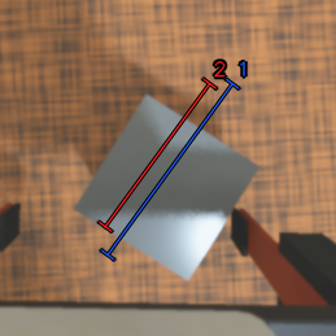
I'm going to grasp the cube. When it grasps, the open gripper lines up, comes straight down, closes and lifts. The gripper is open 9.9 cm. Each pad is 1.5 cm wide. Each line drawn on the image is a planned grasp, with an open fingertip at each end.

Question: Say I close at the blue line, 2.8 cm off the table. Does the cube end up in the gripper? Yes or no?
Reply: Yes
